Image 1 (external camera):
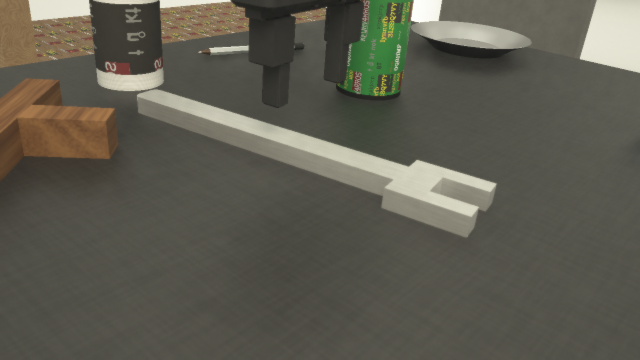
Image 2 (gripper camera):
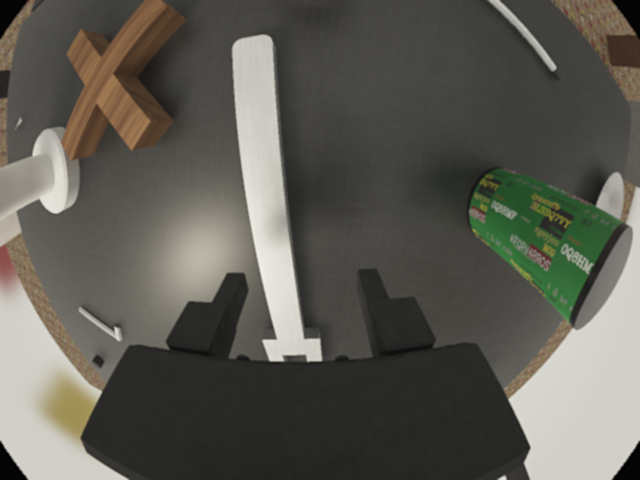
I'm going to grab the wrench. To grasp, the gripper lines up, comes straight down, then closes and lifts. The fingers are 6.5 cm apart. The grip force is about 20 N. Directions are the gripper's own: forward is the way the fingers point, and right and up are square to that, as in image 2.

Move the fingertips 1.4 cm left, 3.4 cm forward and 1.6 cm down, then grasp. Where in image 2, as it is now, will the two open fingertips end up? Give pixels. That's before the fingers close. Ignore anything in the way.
(244, 271) and (329, 269)

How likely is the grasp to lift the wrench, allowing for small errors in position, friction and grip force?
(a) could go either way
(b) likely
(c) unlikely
a

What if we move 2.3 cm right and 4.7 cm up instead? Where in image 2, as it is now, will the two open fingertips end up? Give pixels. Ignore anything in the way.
(275, 203) and (402, 200)

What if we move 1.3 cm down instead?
(251, 297) and (355, 295)

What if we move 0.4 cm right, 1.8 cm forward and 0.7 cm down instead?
(261, 274) and (357, 271)

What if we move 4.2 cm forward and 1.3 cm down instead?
(263, 262) and (346, 260)

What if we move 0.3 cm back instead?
(246, 283) and (357, 281)

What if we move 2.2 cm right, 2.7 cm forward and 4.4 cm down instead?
(293, 304) and (375, 301)
